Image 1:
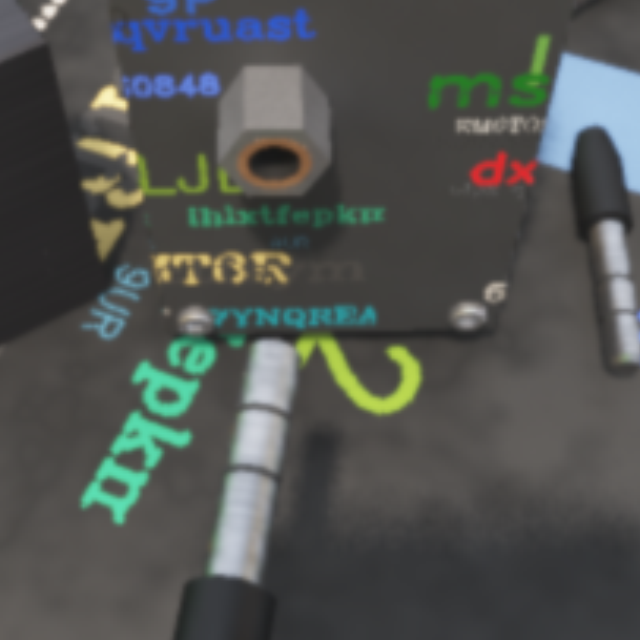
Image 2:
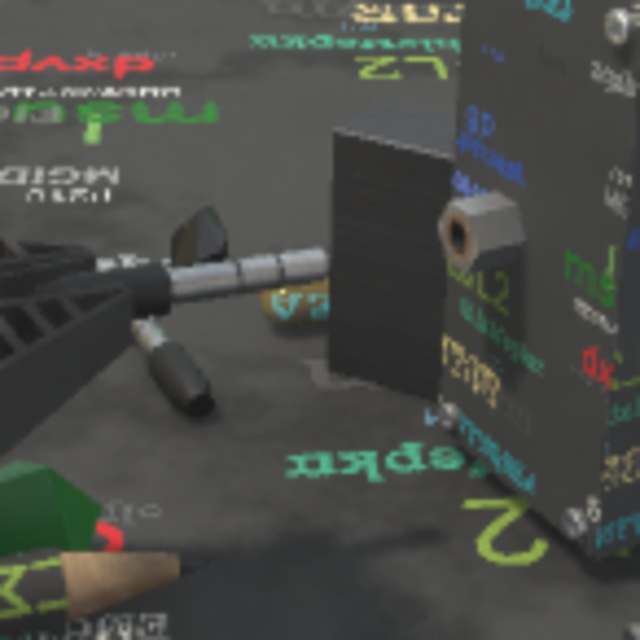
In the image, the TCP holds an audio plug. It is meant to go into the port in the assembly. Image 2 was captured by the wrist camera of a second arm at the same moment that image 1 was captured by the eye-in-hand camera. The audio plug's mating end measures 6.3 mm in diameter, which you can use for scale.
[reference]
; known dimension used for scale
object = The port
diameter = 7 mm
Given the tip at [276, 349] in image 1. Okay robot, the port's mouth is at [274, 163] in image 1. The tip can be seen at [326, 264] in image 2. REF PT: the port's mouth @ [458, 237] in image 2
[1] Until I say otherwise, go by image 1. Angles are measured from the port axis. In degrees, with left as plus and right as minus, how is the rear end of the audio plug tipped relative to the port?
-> +10°
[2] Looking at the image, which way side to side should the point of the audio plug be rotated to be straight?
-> Left
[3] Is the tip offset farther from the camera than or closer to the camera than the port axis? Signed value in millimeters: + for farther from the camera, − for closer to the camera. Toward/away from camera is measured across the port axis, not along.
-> -1
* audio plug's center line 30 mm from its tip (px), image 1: [230, 595]
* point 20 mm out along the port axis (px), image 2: [367, 258]
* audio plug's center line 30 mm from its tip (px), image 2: [163, 288]
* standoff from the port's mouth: 29 mm
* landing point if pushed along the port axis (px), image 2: [458, 234]
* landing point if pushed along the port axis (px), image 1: [274, 159]
